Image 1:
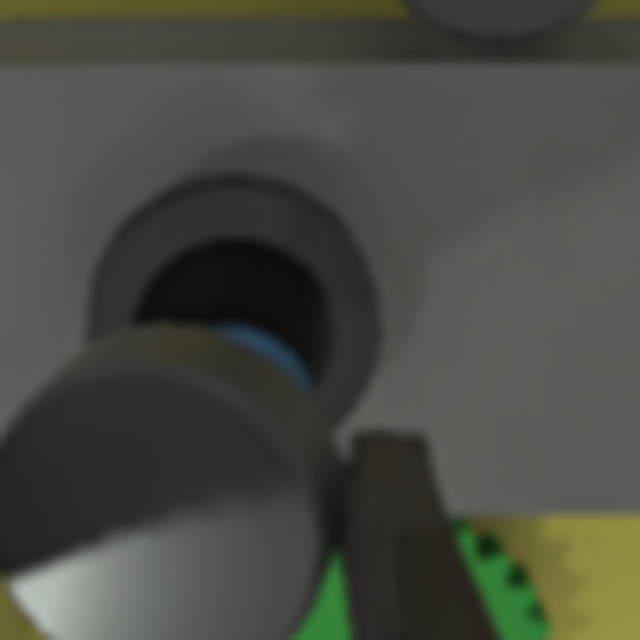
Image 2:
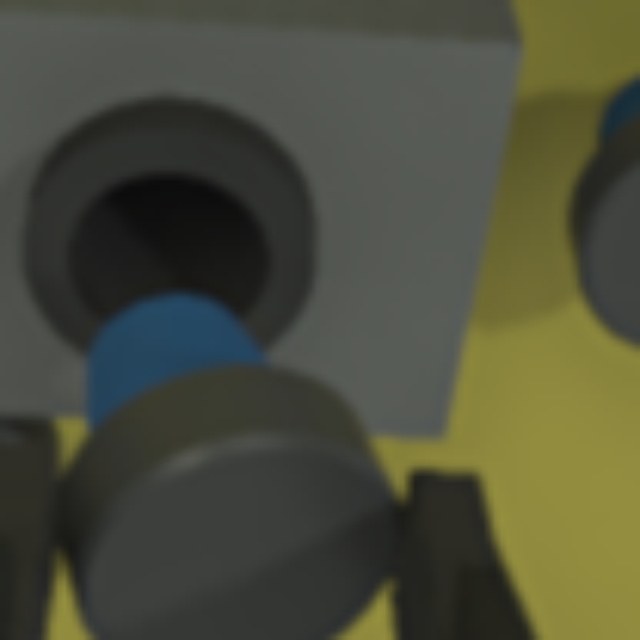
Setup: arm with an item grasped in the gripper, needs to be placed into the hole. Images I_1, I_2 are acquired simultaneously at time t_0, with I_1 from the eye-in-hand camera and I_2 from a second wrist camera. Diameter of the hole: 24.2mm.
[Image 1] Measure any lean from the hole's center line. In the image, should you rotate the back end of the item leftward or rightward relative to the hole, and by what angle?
Rightward, 15°
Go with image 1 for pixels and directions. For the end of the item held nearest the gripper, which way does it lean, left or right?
left
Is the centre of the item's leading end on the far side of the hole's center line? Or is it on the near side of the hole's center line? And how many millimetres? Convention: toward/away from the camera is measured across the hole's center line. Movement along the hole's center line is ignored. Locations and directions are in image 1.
Far side, 0.8 mm
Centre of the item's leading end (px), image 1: (233, 409)
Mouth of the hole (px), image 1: (233, 335)
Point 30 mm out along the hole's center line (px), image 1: (242, 430)
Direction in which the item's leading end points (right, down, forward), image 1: [0.29, -0.39, 0.87]
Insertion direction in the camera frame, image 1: [0.02, -0.42, 0.91]
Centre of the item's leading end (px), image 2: (166, 365)
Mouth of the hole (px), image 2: (168, 262)
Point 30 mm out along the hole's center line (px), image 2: (157, 417)
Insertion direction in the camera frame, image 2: [0.03, -0.67, 0.74]
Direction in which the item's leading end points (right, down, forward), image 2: [-0.23, -0.67, 0.71]
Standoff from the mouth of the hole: 21.9 mm
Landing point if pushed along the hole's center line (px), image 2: (174, 256)
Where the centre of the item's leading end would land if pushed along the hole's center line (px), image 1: (227, 342)
